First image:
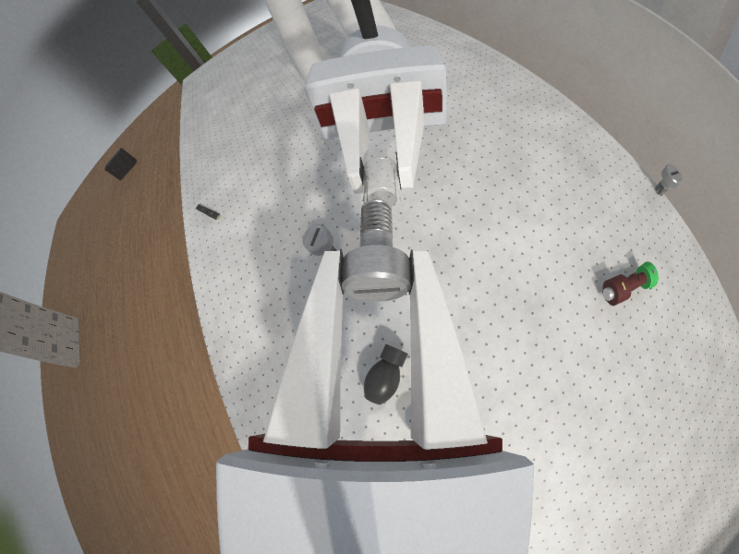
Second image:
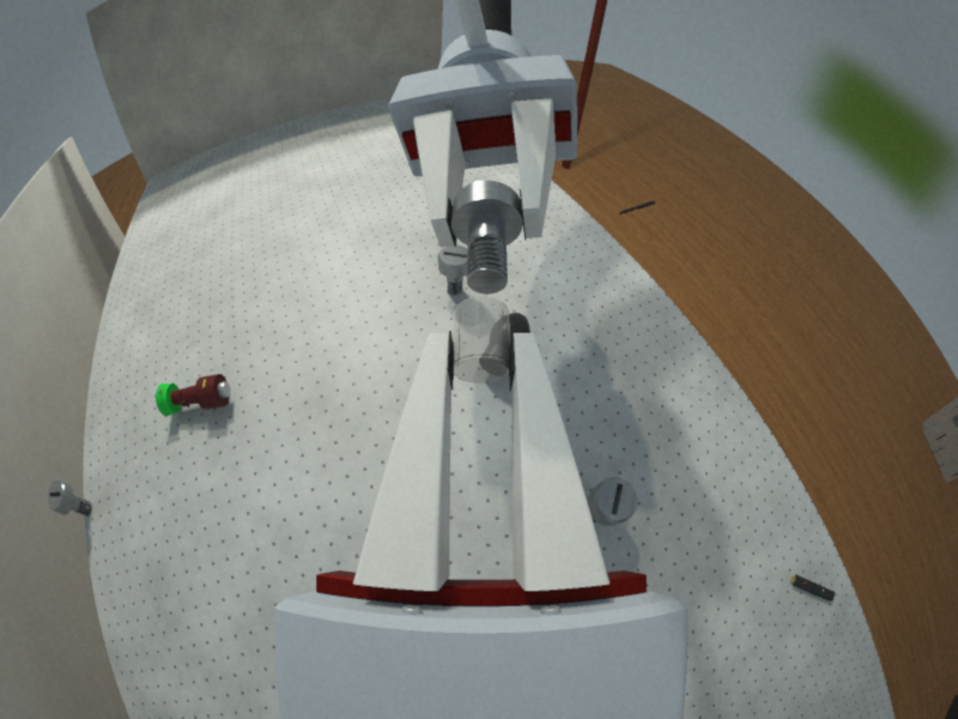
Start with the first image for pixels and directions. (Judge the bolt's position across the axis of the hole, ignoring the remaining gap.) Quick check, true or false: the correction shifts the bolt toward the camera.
False
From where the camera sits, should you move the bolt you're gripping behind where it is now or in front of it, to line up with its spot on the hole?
Behind
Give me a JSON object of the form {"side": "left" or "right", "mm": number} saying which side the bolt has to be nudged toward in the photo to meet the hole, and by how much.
{"side": "right", "mm": 3}
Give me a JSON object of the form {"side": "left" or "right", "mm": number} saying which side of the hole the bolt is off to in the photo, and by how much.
{"side": "left", "mm": 3}
